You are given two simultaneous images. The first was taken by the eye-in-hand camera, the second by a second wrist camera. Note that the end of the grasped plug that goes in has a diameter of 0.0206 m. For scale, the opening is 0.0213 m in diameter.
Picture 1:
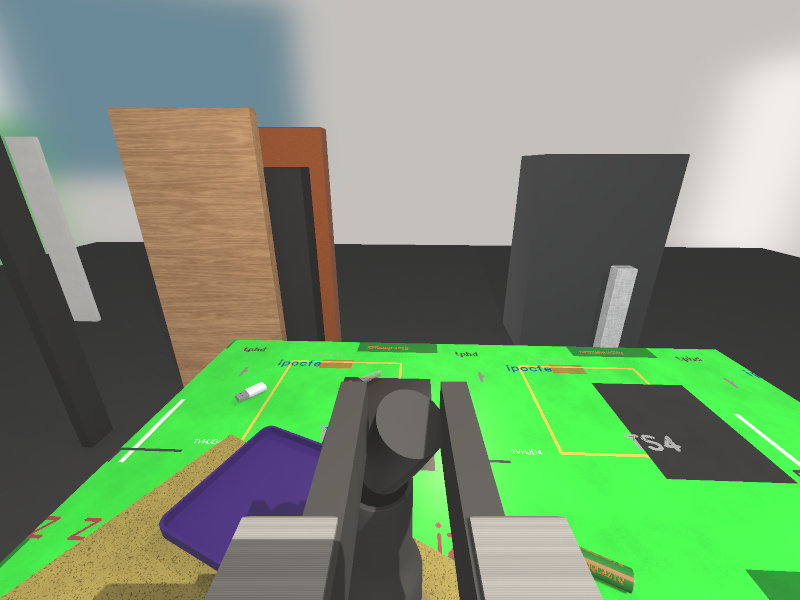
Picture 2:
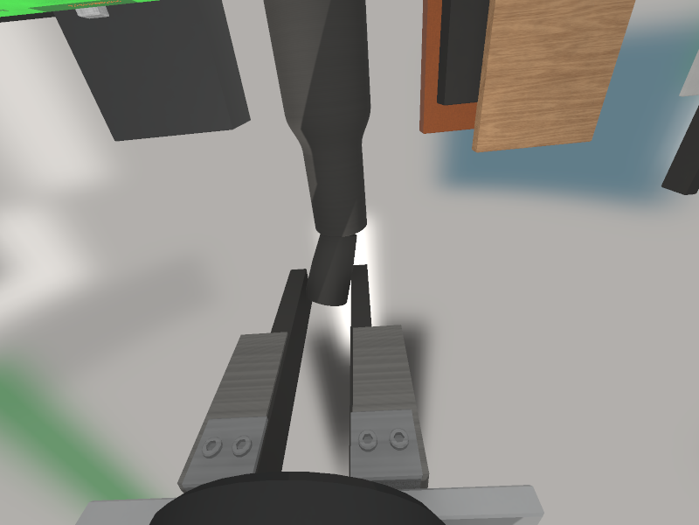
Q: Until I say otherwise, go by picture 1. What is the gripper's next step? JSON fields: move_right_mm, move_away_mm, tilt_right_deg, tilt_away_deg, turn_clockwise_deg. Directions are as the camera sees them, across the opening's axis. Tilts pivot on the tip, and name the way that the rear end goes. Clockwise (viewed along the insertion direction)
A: {"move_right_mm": -1.4, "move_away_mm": -1.3, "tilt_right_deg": -15, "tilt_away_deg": 21, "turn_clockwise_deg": 0}

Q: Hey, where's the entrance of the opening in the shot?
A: (379, 479)

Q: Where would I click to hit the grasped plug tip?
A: (383, 467)

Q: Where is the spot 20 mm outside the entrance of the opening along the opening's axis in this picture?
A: (377, 435)

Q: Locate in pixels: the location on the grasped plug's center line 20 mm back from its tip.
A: (398, 442)

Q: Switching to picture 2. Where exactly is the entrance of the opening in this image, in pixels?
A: (341, 225)

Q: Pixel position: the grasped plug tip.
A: (339, 231)

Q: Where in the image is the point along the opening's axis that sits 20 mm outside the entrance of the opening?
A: (345, 261)

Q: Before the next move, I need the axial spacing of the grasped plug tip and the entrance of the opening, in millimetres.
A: 3.9

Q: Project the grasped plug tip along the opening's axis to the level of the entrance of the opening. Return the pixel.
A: (338, 224)

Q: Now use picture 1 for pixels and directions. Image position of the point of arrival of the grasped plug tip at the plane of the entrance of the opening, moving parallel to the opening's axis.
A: (383, 476)

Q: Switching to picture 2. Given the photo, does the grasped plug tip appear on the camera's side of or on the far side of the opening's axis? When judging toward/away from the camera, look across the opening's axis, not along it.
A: Far side

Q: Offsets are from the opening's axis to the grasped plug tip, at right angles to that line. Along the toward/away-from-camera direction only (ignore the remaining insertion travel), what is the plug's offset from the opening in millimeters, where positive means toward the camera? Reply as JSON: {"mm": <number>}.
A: {"mm": -1.5}
